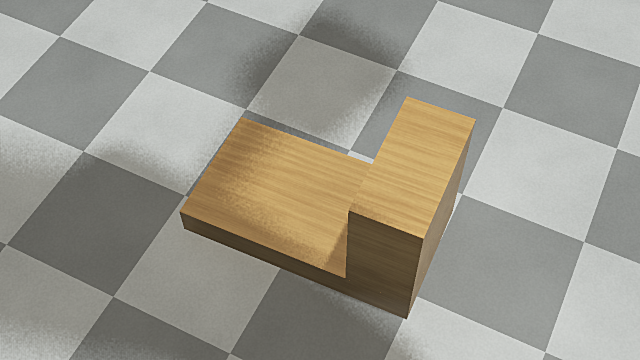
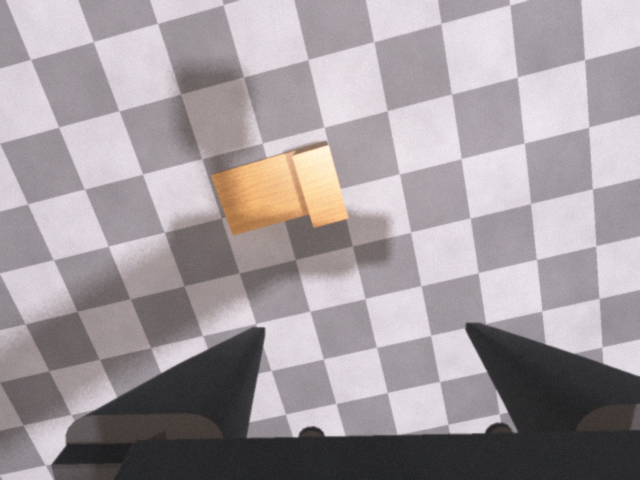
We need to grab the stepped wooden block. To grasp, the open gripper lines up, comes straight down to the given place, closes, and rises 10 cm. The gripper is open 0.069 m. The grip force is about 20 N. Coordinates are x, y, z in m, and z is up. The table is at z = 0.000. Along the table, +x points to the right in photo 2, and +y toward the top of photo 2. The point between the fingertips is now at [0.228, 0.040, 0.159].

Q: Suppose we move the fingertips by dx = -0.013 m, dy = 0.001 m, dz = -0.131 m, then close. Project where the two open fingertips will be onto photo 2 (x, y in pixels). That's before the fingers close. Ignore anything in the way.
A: [269, 229] and [376, 227]

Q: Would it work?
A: No
